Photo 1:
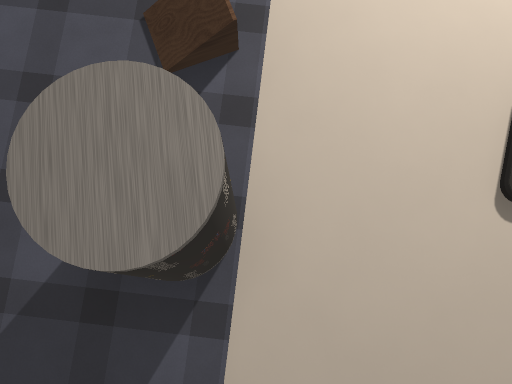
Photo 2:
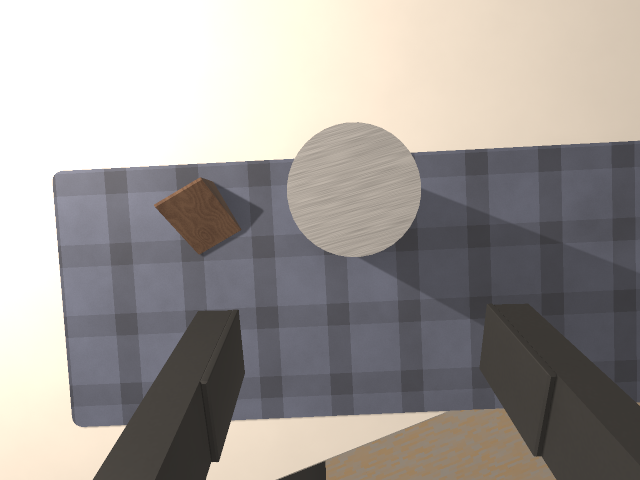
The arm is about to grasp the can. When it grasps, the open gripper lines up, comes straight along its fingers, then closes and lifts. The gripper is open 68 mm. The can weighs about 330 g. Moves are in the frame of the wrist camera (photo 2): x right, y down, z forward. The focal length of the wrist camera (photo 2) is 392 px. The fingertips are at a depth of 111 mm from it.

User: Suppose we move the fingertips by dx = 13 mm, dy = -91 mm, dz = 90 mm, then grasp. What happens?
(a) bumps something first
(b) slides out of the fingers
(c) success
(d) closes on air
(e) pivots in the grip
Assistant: b

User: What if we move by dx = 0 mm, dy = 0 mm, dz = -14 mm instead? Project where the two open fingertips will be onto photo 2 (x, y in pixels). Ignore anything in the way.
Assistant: [231, 355] and [505, 350]

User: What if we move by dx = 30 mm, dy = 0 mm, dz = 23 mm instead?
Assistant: [342, 324] and [542, 320]

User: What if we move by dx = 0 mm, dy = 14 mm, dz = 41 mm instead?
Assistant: [263, 349] and [438, 345]

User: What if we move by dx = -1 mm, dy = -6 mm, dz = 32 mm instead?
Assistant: [256, 302] and [443, 298]

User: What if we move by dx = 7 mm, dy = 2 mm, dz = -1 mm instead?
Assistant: [266, 349] and [507, 344]

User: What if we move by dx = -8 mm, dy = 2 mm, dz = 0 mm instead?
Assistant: [213, 349] and [453, 344]

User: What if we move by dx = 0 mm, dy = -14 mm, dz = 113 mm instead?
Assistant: [281, 266] and [400, 263]
